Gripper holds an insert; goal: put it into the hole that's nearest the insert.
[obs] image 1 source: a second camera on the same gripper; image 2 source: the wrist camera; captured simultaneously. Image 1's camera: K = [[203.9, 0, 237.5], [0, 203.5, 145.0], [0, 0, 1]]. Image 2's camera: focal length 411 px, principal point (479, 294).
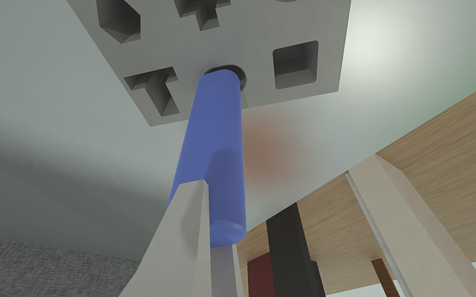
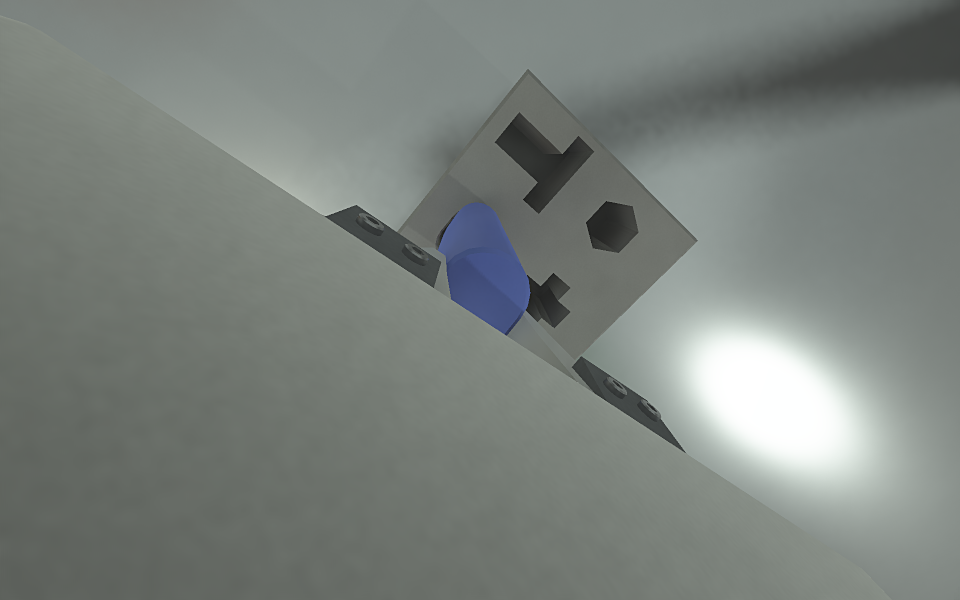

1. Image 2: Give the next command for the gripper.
Turn the insert 5° clockwise, as seen from its rear end. Shift the insert 3 mm left and 4 mm down in the image. Then slide it straight in.
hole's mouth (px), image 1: (224, 81)
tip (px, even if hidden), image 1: (219, 85)
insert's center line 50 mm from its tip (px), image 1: (215, 123)
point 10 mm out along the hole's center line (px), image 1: (224, 87)
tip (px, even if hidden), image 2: (471, 233)
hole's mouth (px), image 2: (465, 239)
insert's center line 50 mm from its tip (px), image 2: (471, 252)
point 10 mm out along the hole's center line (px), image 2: (465, 242)
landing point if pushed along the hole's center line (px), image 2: (471, 232)
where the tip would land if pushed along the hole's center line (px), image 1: (219, 83)
